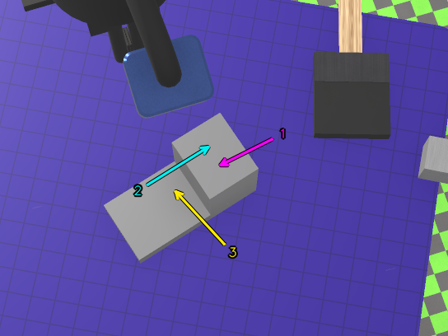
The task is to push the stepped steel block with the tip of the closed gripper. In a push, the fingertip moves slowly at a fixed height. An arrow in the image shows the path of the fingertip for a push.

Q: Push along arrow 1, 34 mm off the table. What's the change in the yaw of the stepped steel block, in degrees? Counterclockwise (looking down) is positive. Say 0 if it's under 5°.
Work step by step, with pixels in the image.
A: The push goes from [272, 139] to [220, 165].
In the image, it goes mostly left.
The center of mass is at [201, 178]. Projected to the push's height, it's at [200, 174].
The push's line passes through the center of mass.
Pushing left, through the center of mass, slides it with almost no turn.
Answer: 0
